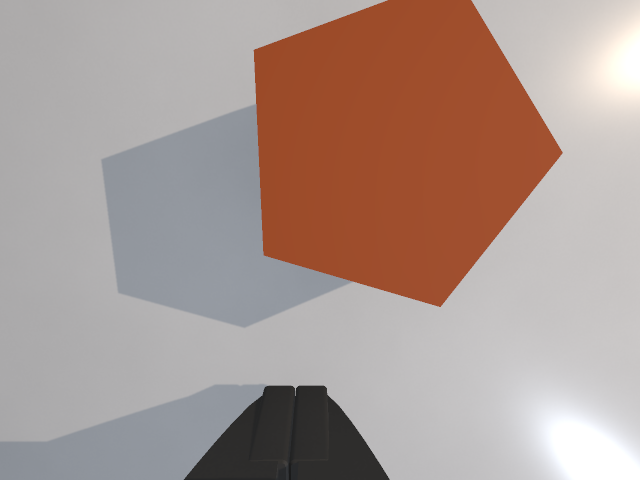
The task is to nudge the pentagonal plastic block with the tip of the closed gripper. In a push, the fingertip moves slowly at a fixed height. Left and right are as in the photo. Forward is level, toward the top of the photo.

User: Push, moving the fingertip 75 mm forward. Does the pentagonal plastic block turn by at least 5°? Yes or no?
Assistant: Yes

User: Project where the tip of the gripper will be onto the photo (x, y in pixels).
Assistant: [292, 166]

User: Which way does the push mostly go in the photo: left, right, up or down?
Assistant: up

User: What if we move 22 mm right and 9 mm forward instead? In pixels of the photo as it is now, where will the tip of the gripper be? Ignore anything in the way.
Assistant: [365, 381]
